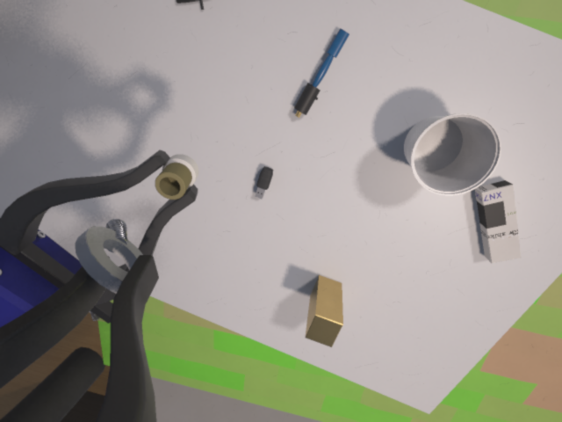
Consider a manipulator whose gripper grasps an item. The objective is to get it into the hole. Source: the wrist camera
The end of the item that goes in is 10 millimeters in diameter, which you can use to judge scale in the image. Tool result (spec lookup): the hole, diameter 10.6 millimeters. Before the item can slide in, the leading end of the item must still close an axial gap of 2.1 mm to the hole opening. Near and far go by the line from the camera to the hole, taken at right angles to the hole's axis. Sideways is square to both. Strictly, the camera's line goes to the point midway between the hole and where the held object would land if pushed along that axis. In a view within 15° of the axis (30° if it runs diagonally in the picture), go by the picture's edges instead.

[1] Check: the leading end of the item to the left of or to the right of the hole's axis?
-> Left
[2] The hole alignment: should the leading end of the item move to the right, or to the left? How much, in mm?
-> Right, 8.1 mm
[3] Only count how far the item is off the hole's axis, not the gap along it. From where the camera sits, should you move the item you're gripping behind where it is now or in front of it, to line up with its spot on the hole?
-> In front
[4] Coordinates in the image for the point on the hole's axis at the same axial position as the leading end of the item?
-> (168, 188)
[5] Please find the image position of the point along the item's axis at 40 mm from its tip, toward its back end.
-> (117, 273)
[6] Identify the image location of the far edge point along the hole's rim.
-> (164, 193)
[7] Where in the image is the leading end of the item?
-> (116, 226)
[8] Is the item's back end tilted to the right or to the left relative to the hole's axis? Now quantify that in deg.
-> Right, 20°
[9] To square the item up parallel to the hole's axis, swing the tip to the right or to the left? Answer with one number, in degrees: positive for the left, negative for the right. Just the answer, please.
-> -20
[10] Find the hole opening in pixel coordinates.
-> (169, 186)
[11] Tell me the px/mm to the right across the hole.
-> 2.1
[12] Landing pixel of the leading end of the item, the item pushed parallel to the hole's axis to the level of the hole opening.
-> (118, 223)
